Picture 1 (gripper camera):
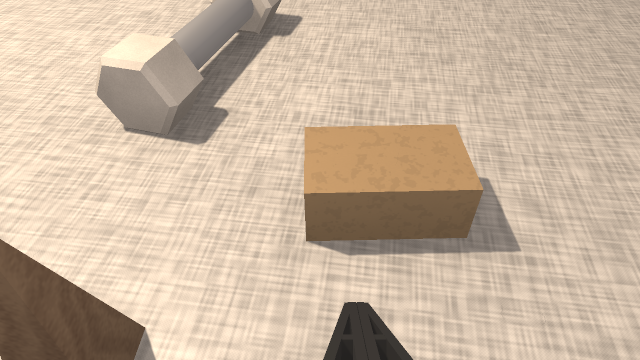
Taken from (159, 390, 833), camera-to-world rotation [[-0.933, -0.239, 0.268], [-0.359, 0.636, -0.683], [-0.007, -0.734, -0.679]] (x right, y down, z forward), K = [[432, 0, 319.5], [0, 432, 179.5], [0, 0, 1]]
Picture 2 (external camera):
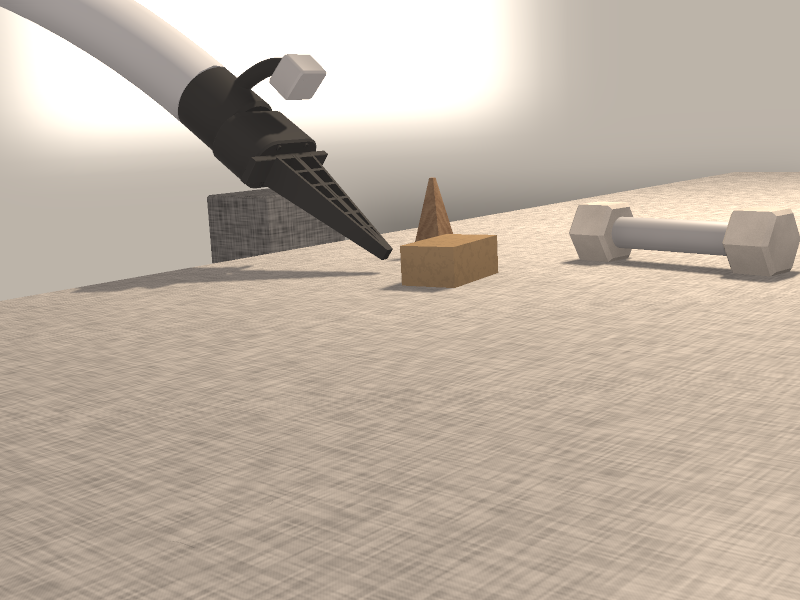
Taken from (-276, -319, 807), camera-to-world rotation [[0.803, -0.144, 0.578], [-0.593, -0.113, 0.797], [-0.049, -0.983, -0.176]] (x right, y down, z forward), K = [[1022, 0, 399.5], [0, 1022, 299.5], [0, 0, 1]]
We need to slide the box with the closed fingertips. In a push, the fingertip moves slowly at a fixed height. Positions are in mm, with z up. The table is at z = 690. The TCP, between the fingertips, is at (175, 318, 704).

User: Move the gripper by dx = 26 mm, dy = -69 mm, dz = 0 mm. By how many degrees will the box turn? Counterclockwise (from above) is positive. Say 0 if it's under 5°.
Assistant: -36

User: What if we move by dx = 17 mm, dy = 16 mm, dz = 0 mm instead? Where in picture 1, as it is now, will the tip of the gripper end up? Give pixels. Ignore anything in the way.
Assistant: (289, 342)

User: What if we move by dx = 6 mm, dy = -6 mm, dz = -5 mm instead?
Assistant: (344, 302)
